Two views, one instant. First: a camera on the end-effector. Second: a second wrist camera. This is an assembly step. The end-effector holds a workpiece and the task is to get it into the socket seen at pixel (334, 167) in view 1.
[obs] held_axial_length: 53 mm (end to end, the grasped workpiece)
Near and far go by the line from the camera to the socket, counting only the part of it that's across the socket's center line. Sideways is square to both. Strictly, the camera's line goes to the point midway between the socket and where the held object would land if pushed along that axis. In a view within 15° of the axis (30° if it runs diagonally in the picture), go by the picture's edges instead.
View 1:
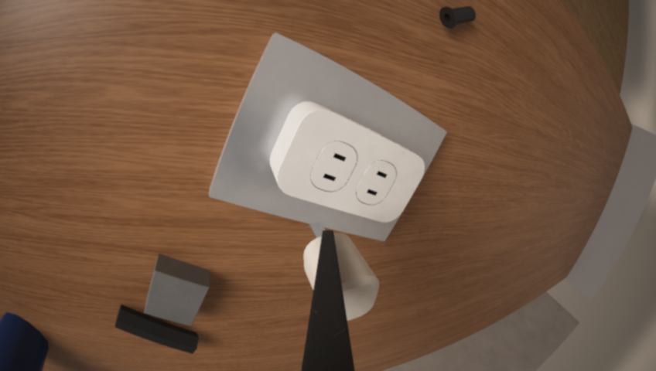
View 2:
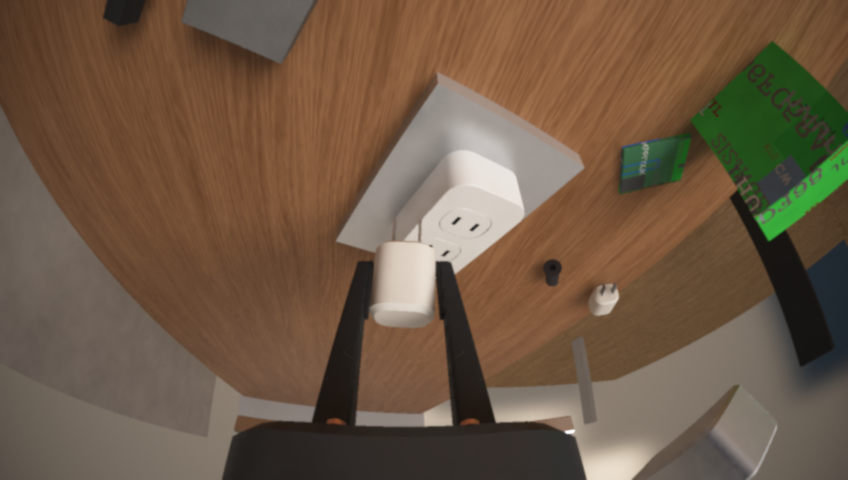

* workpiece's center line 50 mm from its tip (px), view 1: x=351, y=299
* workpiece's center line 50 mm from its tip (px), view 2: x=402, y=313
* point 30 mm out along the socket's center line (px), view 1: x=357, y=191
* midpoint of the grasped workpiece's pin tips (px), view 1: x=314, y=232
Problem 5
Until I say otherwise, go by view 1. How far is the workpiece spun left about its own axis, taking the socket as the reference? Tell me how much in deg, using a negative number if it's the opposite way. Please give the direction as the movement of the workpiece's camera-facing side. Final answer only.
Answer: +27.2
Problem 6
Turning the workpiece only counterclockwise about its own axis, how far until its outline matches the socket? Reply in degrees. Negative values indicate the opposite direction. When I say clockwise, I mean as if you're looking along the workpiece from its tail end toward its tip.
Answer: -27.2
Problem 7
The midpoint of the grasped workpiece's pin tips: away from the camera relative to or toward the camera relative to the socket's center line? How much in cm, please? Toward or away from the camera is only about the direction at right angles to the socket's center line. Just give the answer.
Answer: away, 2.14 cm
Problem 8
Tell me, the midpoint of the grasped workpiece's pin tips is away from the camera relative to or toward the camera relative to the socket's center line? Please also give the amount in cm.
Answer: away, 2.14 cm
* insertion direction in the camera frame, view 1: [-0.33, -0.43, 0.84]
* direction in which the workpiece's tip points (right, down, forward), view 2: [0.03, -0.83, 0.56]
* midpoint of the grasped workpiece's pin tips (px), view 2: x=407, y=222
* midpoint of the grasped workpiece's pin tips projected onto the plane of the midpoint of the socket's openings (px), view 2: x=408, y=205
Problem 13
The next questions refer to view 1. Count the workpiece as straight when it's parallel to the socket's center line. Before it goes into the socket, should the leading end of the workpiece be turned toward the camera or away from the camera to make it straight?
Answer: away
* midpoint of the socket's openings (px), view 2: x=465, y=224
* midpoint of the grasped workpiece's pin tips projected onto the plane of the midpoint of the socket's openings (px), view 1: x=309, y=221
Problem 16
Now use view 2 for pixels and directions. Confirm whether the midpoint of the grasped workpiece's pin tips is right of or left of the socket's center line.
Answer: left
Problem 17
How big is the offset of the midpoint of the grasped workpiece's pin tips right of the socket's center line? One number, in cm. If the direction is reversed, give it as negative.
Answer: -3.11
